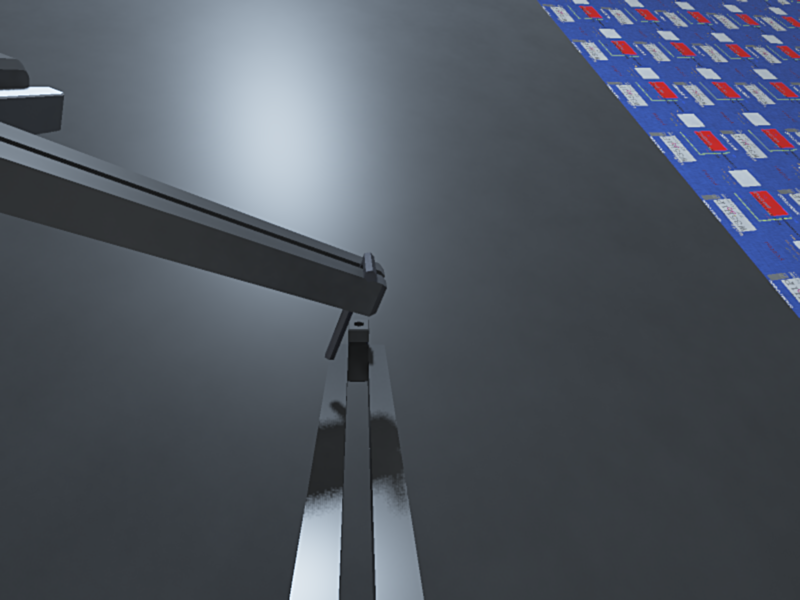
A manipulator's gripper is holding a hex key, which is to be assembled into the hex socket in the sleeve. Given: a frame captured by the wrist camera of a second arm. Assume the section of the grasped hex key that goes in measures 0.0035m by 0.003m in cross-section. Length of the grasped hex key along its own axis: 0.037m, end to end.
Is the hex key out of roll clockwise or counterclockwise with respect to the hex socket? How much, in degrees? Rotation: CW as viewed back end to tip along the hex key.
Can't tell exactly from this view: probably between 22° clockwise and 20° counterclockwise. A closer look or another angle would help.

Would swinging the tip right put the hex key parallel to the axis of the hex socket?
yes

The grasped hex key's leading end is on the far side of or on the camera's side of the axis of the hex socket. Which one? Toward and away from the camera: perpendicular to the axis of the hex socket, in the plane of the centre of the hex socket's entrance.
camera's side

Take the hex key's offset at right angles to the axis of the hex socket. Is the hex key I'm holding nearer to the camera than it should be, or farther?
It's nearer than it should be.

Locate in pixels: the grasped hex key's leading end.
(329, 357)

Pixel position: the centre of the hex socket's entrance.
(358, 324)

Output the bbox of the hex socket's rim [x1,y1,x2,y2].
[353, 321, 363, 326]

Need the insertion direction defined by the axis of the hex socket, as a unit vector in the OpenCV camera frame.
[-0.06, 0.90, 0.43]

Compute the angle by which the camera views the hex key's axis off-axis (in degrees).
58

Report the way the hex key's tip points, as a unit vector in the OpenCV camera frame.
[-0.38, 0.85, 0.37]

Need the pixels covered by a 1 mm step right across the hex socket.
2.8

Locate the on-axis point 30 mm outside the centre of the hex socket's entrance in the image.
(360, 245)

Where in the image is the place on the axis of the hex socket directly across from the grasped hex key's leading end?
(358, 322)

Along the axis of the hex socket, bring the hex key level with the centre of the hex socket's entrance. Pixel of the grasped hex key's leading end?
(329, 359)
